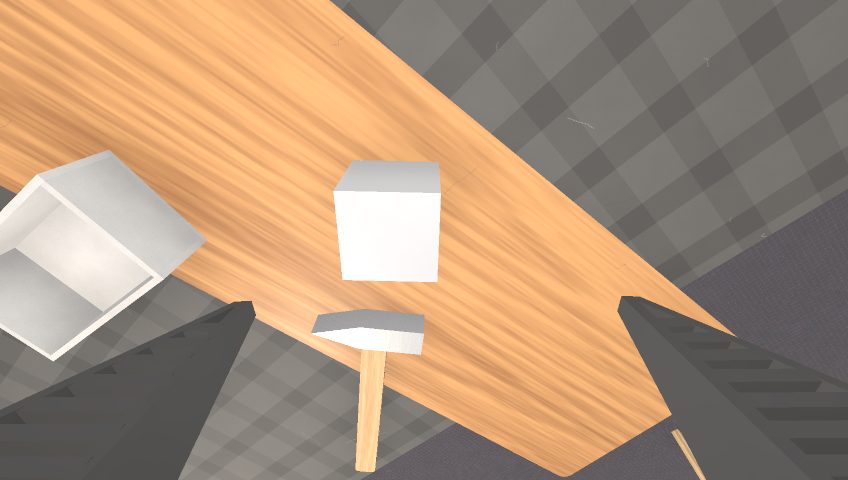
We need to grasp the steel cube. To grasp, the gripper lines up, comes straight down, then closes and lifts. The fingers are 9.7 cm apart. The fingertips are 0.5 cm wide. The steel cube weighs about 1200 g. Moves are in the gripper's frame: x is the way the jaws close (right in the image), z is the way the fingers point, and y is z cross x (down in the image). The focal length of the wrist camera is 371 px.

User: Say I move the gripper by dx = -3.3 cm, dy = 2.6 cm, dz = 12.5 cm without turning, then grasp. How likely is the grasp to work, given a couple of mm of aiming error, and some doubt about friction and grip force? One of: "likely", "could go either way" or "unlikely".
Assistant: likely

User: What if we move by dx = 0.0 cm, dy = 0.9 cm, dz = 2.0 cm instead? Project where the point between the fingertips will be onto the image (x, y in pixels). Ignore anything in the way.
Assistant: [432, 288]

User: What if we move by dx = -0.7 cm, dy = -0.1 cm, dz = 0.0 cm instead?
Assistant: [407, 302]

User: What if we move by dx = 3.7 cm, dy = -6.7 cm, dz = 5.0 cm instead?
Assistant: [553, 17]

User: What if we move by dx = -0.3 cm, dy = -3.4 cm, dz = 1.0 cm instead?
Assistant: [419, 168]

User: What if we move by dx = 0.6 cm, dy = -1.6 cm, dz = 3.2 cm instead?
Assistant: [450, 202]

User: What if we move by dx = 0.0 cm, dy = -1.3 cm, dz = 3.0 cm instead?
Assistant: [432, 214]
